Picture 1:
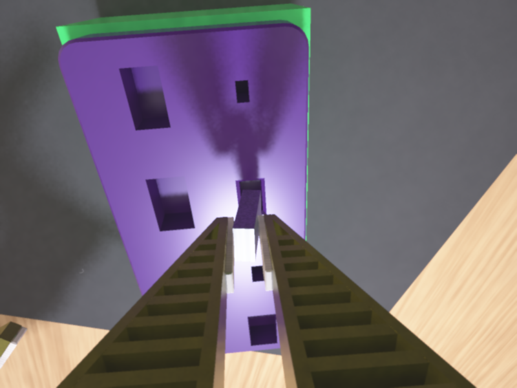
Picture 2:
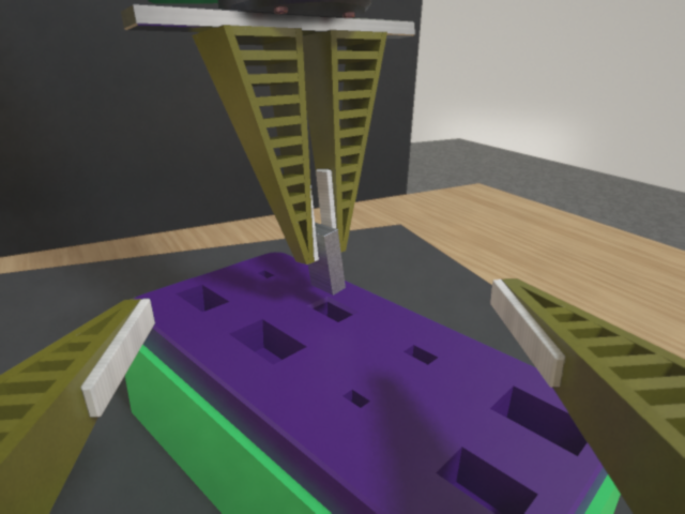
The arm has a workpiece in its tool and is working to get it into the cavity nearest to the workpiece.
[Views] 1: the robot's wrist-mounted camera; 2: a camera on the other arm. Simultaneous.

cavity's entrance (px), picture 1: [251, 198]
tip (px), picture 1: [252, 204]
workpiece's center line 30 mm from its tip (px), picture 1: [244, 245]
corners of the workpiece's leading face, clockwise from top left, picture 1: [242, 189], [260, 190], [261, 219], [244, 218]
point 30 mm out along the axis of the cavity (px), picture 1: [255, 236]
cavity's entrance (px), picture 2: [332, 308]
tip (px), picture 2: [328, 286]
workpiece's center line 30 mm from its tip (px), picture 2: [319, 229]
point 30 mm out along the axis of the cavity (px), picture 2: [333, 251]
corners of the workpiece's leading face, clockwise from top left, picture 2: [311, 285], [323, 278], [345, 287], [332, 295]
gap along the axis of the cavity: 1.08 cm
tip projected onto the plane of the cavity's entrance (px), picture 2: [327, 306]
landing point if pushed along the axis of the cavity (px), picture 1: [251, 192]

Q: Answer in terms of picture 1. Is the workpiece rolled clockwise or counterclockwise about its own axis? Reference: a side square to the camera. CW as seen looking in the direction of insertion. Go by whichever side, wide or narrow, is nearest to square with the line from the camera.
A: counterclockwise

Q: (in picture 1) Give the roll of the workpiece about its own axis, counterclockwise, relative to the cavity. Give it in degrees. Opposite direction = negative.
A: -2

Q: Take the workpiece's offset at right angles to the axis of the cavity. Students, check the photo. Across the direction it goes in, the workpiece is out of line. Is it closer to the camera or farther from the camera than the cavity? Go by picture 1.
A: Closer

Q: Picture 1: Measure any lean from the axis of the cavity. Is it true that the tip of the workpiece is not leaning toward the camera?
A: Yes

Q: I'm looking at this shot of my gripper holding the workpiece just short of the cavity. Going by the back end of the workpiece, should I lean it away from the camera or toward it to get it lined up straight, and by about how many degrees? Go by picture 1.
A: Away from the camera, 3°

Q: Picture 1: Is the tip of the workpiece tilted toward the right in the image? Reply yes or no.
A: yes

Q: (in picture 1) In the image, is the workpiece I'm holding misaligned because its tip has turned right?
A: Yes

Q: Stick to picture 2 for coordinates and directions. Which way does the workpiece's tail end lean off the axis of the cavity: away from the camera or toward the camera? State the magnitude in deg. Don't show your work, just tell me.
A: toward, 4 degrees

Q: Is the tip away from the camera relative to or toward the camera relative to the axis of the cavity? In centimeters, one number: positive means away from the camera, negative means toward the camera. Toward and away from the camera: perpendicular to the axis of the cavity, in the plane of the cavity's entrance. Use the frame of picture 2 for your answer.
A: 0.23

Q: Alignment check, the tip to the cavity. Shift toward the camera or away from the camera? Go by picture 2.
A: toward
